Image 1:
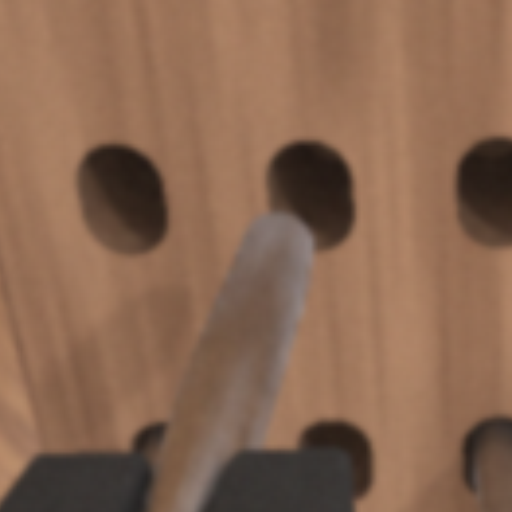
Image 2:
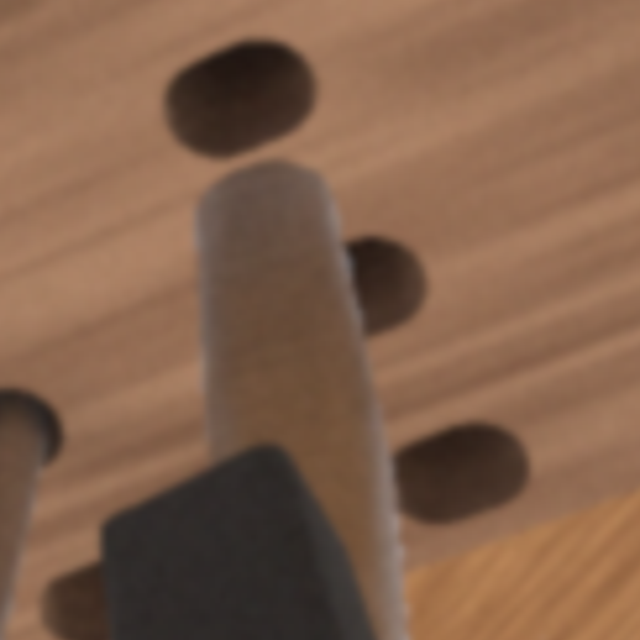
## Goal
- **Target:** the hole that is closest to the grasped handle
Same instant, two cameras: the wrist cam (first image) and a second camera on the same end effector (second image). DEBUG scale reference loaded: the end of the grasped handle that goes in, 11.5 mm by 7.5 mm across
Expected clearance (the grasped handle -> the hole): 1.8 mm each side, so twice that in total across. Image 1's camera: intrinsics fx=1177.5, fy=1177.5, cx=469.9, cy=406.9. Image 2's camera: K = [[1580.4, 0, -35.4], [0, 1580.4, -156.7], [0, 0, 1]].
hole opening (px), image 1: (311, 197)
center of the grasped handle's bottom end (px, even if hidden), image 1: (283, 246)
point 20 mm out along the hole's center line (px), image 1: (291, 263)
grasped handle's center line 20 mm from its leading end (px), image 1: (254, 327)
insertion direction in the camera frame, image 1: [-0.01, -0.52, 0.85]
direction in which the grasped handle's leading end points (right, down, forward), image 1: [0.01, -0.51, 0.86]
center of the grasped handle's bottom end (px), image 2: (260, 186)
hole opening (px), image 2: (239, 99)
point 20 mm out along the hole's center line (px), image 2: (252, 212)
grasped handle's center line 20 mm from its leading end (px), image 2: (279, 327)
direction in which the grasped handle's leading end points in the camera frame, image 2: [0.11, -0.30, 0.95]
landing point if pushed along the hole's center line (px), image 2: (247, 84)
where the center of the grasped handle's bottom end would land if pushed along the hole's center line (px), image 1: (301, 187)
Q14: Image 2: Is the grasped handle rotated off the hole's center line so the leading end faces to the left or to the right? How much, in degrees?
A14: 0°
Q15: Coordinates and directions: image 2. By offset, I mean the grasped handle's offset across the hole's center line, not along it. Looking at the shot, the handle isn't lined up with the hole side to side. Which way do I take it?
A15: Left
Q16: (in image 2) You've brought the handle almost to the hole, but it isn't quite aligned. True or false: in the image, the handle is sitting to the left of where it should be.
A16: False
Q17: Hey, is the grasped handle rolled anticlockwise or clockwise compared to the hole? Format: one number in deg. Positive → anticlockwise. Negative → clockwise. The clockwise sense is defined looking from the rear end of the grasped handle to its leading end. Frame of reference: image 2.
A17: -8
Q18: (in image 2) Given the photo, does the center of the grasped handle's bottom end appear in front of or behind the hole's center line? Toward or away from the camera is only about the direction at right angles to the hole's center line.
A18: in front
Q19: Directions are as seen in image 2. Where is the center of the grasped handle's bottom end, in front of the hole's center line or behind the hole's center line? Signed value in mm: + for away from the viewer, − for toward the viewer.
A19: -1.5
